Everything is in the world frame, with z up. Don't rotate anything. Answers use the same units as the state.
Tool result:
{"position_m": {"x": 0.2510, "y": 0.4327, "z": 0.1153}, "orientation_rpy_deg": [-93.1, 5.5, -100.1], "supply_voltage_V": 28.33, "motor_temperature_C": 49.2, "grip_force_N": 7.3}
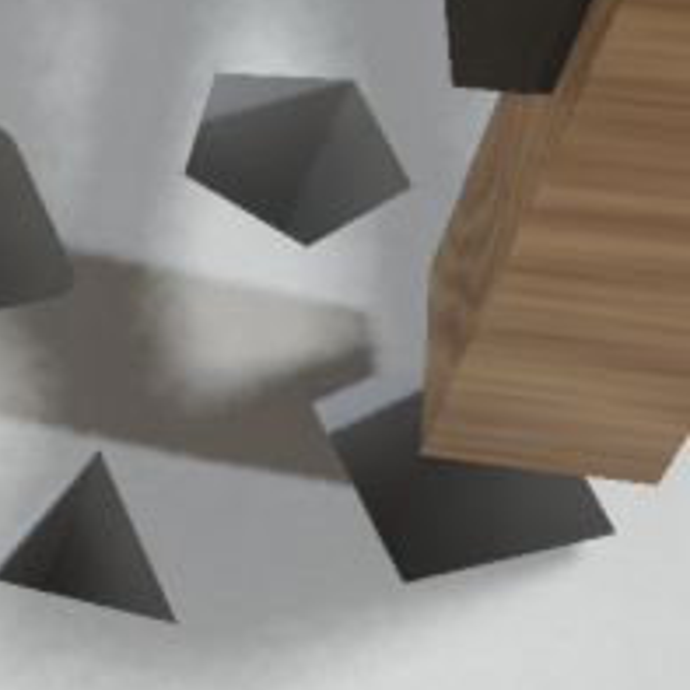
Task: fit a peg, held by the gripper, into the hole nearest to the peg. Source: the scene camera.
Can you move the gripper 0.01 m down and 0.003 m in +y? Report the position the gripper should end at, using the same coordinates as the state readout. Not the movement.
{"x": 0.2510, "y": 0.4357, "z": 0.1053}
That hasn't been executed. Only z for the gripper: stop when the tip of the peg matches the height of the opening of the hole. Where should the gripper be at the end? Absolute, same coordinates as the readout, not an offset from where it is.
{"x": 0.2510, "y": 0.4327, "z": 0.1042}
